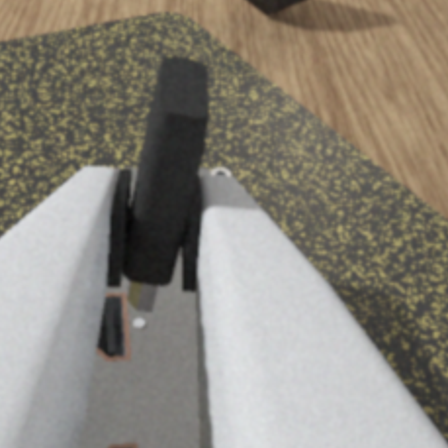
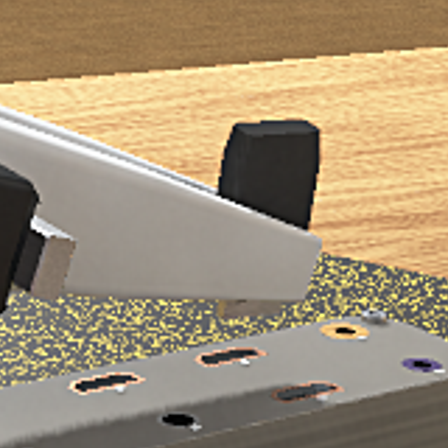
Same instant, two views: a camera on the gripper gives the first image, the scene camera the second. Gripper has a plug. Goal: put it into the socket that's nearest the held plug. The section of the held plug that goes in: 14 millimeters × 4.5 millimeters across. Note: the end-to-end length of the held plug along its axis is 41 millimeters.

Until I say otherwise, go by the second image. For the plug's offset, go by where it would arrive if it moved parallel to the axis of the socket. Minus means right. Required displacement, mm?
3 mm
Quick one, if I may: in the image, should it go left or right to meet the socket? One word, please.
left
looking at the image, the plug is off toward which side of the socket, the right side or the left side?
the right side
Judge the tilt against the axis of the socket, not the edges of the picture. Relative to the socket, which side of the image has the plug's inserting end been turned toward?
Left
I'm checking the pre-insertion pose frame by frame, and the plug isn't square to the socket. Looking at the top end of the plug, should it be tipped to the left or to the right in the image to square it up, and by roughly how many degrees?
To the left, about 5°
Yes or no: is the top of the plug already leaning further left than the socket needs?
no
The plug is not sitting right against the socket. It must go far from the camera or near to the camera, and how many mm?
Far from the camera, by 4 mm.
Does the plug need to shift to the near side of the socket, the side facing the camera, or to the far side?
far
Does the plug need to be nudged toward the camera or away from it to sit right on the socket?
Away from it
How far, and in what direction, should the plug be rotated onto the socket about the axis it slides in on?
8 degrees counterclockwise
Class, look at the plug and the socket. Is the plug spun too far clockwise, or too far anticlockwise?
clockwise
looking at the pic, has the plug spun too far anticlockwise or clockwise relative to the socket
clockwise
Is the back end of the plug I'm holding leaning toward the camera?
Yes.
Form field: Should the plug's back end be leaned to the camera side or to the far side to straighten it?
The back end should be leaned 5° to the far side.
